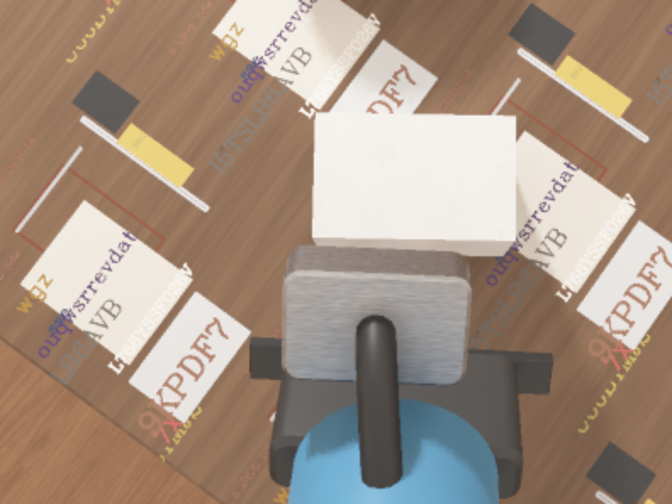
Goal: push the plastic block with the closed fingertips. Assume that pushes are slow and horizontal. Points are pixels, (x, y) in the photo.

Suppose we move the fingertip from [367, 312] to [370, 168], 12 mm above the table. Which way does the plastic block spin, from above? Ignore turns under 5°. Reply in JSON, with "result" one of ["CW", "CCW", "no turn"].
{"result": "CW"}
